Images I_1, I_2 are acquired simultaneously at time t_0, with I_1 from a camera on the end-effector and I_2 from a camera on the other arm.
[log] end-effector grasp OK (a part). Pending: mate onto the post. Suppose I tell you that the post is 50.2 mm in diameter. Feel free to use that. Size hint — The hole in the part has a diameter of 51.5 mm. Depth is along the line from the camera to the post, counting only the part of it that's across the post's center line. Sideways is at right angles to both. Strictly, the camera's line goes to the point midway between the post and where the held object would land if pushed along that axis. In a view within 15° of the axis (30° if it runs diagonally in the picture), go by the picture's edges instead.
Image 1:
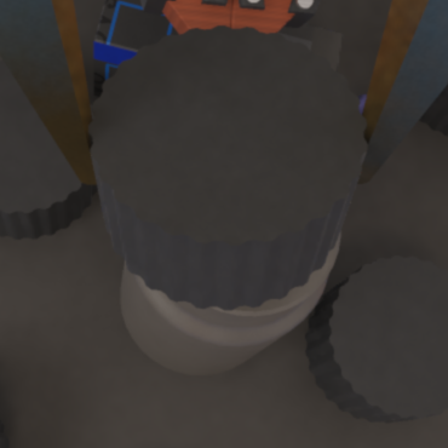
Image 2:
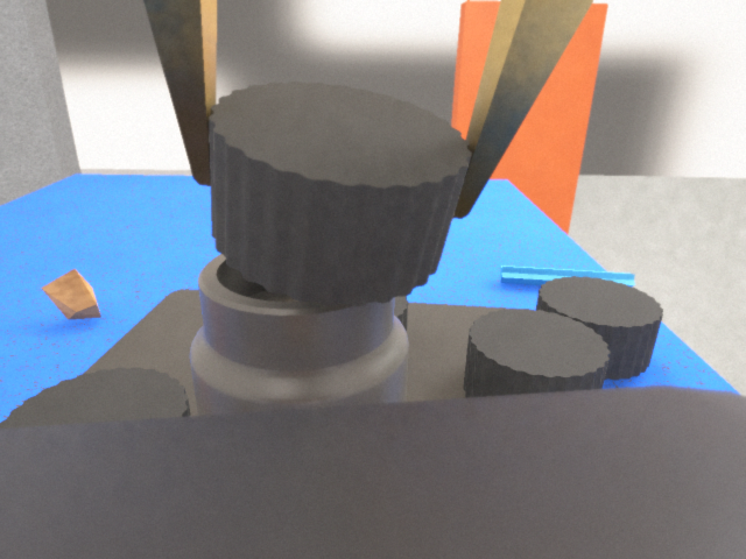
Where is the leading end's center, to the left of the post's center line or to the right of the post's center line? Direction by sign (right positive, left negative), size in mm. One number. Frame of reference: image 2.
8
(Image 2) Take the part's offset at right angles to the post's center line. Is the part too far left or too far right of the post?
right
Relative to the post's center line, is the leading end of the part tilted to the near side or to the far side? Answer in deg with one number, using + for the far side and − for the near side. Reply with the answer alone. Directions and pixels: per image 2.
13.9
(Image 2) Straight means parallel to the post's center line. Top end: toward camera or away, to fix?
away
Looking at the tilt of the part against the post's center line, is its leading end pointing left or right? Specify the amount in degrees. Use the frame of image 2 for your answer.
left, 7.0°
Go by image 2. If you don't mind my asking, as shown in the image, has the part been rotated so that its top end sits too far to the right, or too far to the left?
Its top end sits 7.0° too far to the right.
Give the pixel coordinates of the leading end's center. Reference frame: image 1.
x=222, y=204
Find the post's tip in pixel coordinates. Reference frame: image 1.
x=247, y=219
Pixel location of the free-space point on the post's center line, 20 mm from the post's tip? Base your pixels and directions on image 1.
x=266, y=189
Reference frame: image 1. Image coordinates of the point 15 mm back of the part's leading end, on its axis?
x=225, y=165
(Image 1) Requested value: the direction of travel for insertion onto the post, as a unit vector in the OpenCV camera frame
[-0.14, 0.22, 0.97]
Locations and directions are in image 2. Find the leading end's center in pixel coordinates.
x=329, y=233
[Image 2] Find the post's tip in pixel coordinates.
x=298, y=267
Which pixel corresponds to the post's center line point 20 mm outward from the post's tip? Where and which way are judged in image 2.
x=295, y=191
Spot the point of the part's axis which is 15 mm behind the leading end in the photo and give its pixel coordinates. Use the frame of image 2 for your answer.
x=337, y=179
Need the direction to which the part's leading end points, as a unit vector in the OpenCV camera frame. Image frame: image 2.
[-0.16, 0.79, 0.59]
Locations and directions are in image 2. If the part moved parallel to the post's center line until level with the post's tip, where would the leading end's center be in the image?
x=330, y=267
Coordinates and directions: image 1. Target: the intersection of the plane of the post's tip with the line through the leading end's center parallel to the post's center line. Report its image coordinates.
x=216, y=217
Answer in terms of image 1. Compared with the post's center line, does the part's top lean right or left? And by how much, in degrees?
left, 13.1°
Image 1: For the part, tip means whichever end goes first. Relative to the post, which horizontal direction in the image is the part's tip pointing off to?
Right
